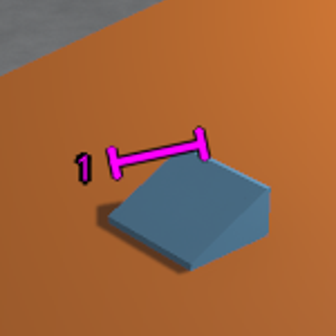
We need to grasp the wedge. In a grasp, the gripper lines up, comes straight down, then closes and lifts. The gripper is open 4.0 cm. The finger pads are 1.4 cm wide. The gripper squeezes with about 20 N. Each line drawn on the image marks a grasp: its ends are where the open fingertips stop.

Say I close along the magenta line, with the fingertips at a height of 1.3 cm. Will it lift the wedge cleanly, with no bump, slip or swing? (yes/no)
no
